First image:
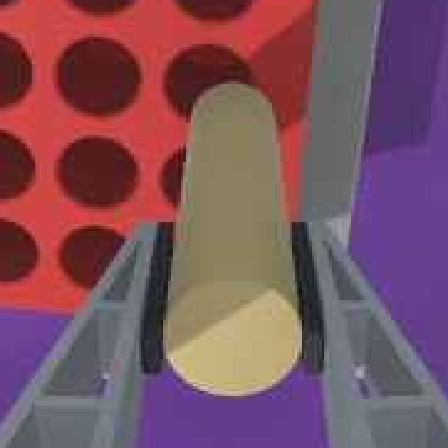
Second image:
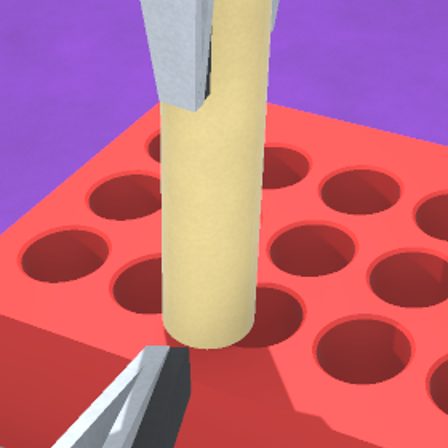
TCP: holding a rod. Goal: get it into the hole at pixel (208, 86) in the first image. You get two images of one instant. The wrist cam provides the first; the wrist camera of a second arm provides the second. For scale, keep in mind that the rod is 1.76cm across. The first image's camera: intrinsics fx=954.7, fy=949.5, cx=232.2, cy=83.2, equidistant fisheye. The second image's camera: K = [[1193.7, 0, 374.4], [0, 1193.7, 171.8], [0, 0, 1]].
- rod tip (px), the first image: (232, 122)
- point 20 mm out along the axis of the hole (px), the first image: (204, 128)
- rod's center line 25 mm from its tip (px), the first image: (232, 165)
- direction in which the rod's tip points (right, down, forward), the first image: [0.00, -0.28, 0.96]
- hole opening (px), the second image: (256, 314)
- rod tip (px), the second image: (208, 315)
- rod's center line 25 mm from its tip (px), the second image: (211, 216)
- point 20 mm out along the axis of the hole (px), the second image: (249, 232)
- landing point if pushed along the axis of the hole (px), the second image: (209, 320)
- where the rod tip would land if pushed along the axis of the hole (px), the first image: (232, 119)
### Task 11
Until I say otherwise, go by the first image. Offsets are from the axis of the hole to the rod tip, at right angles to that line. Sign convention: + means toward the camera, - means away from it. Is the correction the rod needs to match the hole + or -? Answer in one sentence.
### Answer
The correction is +.
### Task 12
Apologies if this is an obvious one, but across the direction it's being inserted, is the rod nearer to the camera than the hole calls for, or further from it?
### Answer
further
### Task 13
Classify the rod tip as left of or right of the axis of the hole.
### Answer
right
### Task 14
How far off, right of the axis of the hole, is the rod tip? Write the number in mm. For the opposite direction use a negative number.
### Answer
+5.5
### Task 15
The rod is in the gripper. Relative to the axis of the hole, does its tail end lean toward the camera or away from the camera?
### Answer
toward
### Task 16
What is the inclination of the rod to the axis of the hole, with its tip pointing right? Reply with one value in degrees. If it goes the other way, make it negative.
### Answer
-0.4
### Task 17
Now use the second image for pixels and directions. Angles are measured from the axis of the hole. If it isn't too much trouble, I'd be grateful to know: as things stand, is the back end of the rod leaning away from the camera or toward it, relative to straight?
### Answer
Toward
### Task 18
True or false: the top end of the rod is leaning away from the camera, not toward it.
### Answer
False
